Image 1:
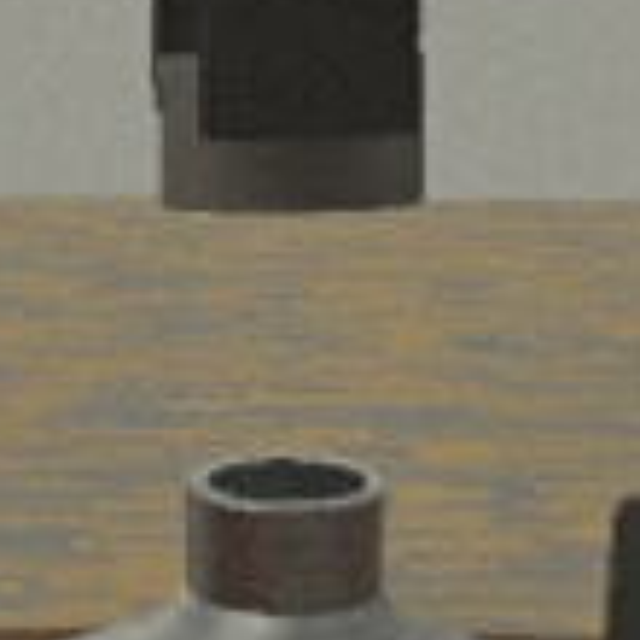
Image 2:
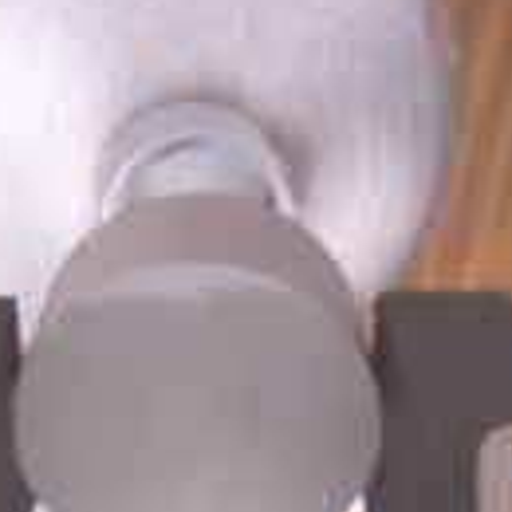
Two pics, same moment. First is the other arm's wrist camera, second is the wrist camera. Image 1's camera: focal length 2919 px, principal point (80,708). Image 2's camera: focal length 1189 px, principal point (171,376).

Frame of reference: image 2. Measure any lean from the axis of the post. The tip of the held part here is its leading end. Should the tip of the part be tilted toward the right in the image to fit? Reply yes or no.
no

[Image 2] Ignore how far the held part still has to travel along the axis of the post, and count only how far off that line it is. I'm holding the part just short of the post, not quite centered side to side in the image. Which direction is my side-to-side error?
Leftward.

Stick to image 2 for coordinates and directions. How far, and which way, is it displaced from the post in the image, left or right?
2 mm left

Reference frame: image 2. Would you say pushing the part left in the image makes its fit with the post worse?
Yes

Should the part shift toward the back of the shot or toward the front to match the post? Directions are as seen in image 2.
Toward the back
